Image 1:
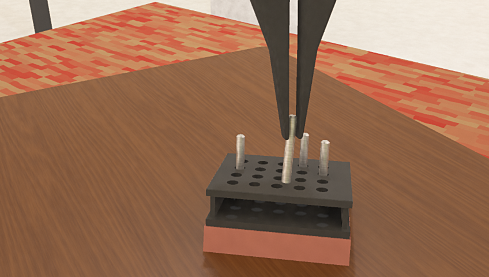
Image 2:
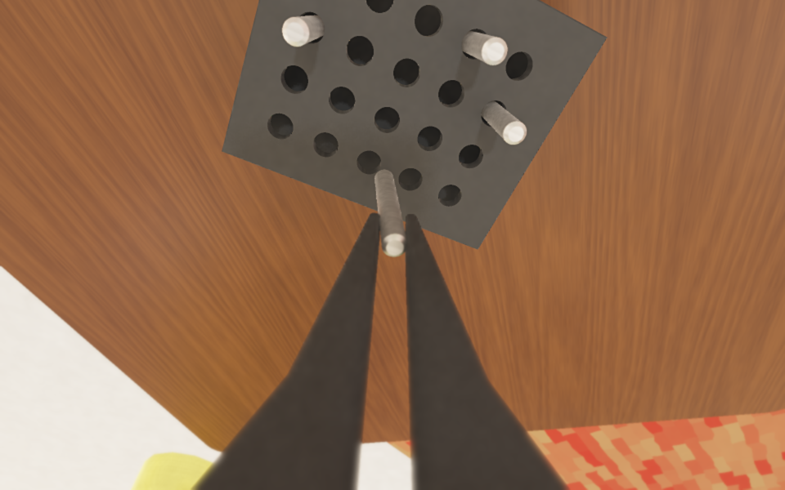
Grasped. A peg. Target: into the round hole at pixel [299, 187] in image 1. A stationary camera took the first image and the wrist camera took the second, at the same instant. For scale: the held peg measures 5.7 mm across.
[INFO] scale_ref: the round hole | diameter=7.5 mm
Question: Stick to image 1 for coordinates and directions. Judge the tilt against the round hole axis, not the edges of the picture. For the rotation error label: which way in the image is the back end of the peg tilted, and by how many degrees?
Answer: Right, 3°
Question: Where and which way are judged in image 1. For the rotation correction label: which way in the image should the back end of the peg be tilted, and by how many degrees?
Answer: Left, 3°
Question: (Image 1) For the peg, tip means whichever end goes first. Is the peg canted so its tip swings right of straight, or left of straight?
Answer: Left
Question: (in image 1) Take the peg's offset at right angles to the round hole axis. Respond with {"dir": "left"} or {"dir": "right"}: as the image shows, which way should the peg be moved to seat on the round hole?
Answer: {"dir": "right"}
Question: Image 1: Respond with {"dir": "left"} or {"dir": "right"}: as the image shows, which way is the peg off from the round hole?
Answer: {"dir": "left"}
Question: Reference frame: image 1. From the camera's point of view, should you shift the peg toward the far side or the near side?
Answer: The far side
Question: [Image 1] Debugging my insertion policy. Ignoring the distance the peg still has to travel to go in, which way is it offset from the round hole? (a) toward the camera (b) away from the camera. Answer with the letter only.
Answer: a
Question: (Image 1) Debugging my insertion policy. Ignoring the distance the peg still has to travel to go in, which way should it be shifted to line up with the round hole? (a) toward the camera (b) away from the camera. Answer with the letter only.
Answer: b
